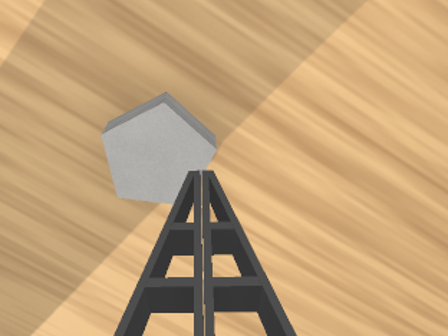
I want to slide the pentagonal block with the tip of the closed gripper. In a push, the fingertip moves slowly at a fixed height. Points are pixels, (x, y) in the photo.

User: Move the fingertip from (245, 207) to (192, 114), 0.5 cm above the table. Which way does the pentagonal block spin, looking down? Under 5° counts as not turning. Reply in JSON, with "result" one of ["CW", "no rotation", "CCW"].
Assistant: {"result": "CCW"}
